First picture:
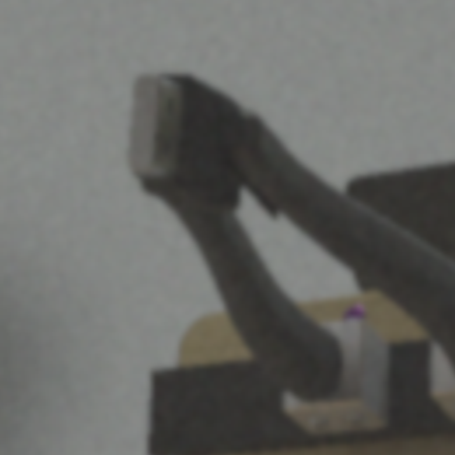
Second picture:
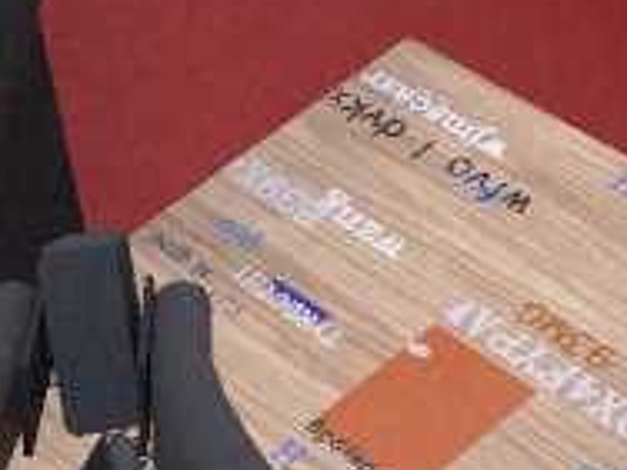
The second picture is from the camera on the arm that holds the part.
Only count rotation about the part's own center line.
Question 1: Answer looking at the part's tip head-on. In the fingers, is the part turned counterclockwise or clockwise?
Clockwise

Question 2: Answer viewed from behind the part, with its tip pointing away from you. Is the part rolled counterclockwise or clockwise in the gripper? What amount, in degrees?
8.9° counterclockwise

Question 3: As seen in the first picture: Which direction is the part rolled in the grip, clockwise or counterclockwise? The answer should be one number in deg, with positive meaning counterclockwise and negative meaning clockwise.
-8.9

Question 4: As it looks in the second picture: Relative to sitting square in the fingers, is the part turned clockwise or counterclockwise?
Counterclockwise

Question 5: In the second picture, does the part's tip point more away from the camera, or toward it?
Away
